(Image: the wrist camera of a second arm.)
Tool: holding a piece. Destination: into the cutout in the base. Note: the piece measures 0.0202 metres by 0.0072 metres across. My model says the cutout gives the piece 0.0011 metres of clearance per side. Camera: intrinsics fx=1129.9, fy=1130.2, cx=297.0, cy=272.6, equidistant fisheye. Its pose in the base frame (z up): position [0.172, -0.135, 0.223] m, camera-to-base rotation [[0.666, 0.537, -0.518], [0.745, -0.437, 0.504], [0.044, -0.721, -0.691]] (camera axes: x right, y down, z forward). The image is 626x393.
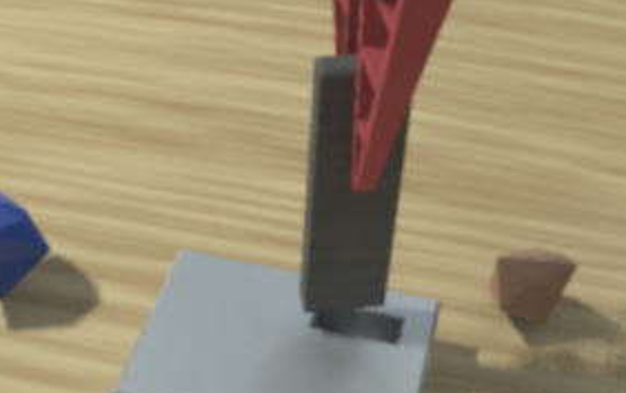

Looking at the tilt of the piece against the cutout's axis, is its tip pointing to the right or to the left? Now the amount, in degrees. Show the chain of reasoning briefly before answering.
Tip at (341, 302)
30 mm back along its center line: (350, 210)
If it were straight, that would be at (350, 210)
The difference has a component of 0.0 px to the right
At about 4.32 px/mm, that's 0.0 / 4.32 = 0.0 mm
Its upper end leans asin(0.0 / 30) = 0° that way
Answer: 0°

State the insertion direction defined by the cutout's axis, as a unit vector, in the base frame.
[0.00, 0.00, -1.00]

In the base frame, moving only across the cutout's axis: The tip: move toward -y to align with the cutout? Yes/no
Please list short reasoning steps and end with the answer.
Move to the right ≈ 4.4 mm, along [0.74, 0.67, 0.00]
Move away from the viewer ≈ -0.5 mm, along [-0.67, 0.74, 0.00]
y: 4.4 × 0.67 + -0.5 × 0.74 = 2.6 mm
Answer: No

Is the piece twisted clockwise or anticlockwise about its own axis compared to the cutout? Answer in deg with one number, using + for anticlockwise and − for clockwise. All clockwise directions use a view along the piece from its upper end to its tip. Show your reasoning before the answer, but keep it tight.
Across its tip, its midline runs from (305, 305) to (377, 299)
Matched to the cutout, that would run from (305, 294) to (377, 309)
So it's rolled about 23° anticlockwise
Answer: +23
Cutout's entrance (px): (357, 322)
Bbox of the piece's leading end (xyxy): [303, 291, 379, 313]
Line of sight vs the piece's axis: 45°
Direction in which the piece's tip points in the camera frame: [-0.04, 0.72, 0.69]
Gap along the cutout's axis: 6.0 mm
